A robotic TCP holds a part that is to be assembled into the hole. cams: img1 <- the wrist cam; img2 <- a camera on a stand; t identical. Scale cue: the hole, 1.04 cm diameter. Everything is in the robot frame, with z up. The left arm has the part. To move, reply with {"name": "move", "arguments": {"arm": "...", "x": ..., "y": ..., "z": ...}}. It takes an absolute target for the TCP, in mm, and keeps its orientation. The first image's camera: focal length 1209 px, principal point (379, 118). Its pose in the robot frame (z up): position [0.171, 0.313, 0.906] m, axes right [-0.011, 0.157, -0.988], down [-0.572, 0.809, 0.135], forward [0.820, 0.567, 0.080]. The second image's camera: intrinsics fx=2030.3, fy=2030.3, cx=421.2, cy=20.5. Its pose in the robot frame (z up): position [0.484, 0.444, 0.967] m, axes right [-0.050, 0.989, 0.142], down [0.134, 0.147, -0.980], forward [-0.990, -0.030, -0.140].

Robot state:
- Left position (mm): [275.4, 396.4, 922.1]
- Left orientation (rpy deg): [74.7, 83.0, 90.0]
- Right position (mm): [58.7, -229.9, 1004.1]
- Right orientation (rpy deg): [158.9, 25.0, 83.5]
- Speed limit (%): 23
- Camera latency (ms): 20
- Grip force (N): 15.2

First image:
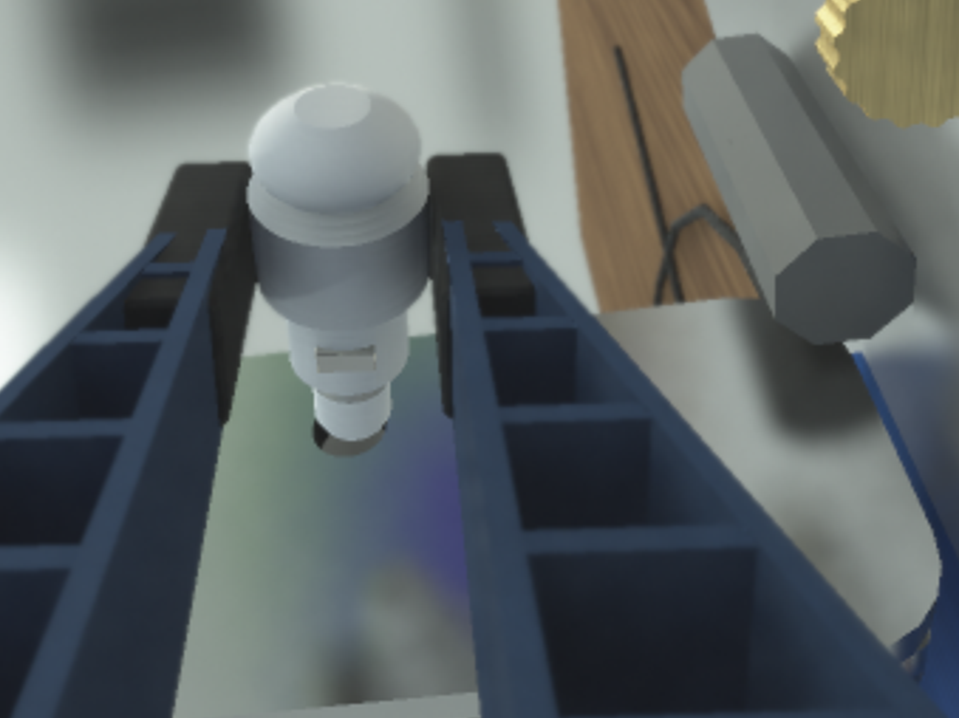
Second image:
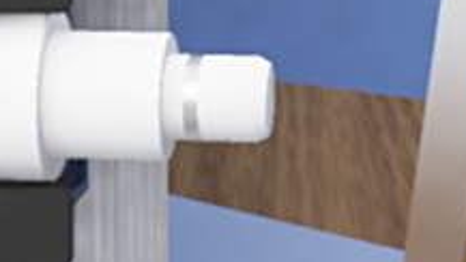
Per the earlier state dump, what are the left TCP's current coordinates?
[275.4, 396.4, 922.1]
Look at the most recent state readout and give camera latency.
20 ms
